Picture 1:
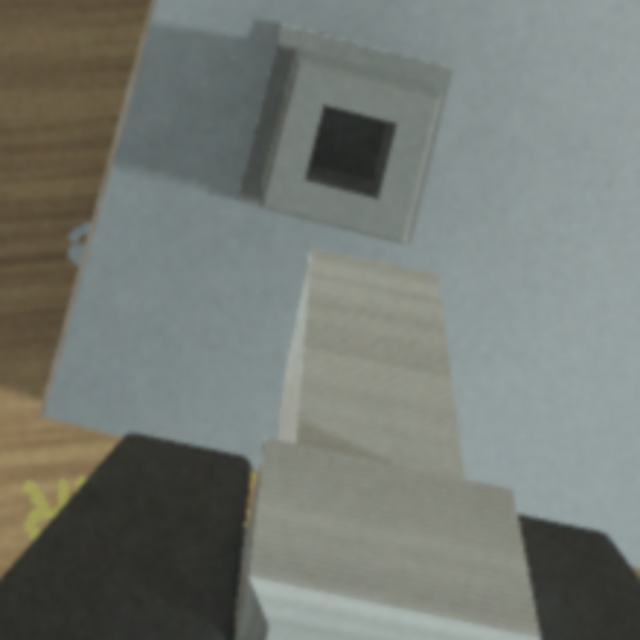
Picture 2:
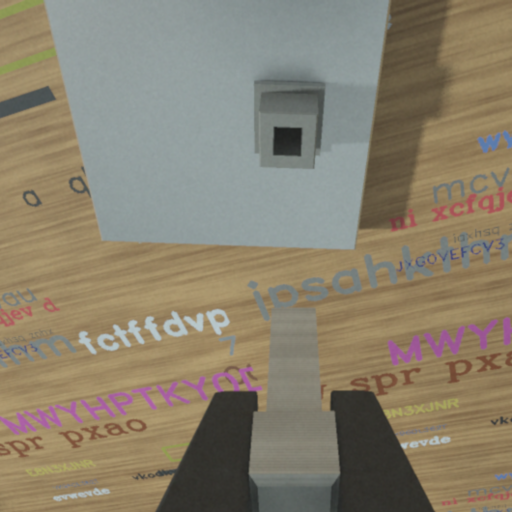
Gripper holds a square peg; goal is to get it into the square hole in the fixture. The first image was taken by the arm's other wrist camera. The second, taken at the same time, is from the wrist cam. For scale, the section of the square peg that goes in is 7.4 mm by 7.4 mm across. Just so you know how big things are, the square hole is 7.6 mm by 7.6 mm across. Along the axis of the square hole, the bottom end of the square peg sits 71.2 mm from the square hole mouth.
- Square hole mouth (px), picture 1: (351, 151)
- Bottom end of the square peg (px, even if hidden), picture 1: (361, 320)
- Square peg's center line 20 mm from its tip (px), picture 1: (362, 490)
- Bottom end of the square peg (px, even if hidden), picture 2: (293, 324)
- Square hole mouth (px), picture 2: (287, 141)
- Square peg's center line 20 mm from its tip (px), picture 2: (294, 400)
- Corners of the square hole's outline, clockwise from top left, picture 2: (273, 126), (303, 127), (301, 156), (272, 155)
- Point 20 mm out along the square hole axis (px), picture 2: (286, 179)
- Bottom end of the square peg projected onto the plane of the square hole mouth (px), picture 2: (296, 142)
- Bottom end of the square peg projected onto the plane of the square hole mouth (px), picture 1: (329, 145)
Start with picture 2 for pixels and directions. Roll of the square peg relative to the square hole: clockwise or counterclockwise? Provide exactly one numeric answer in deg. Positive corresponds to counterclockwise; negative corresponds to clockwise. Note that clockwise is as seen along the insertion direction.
3
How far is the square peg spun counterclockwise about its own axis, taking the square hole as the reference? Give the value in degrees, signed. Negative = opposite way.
3
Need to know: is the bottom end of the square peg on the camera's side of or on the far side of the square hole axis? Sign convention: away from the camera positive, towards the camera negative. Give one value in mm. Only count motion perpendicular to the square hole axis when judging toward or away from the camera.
0
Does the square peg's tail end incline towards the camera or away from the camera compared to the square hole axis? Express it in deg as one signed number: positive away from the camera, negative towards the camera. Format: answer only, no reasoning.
-8
